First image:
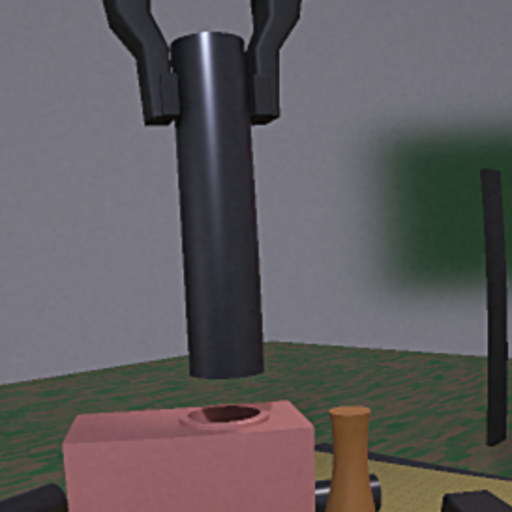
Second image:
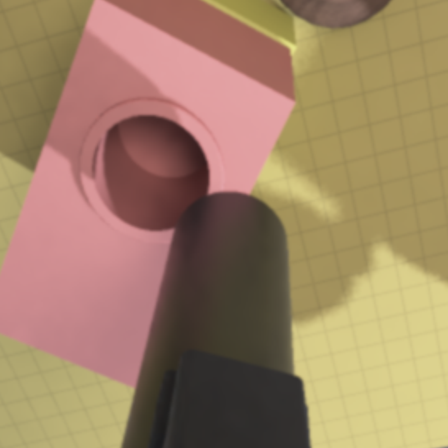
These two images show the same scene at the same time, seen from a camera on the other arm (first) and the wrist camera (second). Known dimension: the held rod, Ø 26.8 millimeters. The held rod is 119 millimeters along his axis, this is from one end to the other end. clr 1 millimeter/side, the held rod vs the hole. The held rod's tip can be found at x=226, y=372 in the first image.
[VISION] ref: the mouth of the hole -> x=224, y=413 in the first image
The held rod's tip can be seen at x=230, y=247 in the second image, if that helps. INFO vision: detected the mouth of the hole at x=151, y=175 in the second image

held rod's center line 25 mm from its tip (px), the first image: x=223, y=302
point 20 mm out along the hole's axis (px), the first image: x=221, y=363
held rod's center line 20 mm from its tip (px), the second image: x=226, y=285
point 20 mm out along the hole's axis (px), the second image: x=140, y=204
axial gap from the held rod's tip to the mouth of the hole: 20.0 mm
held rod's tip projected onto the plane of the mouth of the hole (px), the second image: x=233, y=215
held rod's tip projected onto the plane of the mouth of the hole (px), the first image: x=229, y=426

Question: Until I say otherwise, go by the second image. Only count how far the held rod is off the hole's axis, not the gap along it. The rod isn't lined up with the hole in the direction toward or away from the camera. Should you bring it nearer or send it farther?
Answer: Nearer

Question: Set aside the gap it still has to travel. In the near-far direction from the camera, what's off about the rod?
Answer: It's too far from the camera.

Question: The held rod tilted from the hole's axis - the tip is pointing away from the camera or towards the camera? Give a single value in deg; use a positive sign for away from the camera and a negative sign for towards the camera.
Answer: 0.1

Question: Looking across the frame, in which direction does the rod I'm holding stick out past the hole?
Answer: To the right.

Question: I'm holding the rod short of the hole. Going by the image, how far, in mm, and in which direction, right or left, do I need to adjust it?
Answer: 21.7 mm, left
